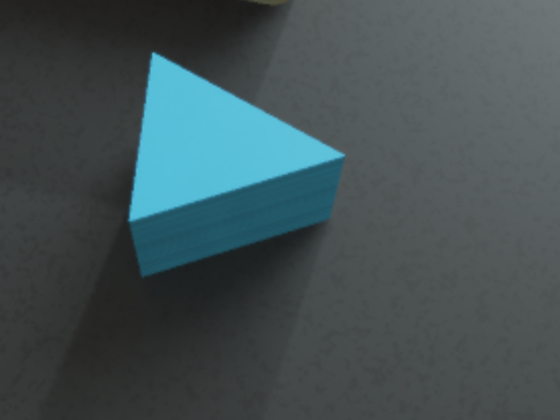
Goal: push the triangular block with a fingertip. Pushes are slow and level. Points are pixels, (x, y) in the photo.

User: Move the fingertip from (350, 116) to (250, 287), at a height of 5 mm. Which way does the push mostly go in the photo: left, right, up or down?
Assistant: down

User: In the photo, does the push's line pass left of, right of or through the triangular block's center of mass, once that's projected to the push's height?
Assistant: Right of it

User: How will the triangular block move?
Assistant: It slides, and turns clockwise by about 70° (seen from above).
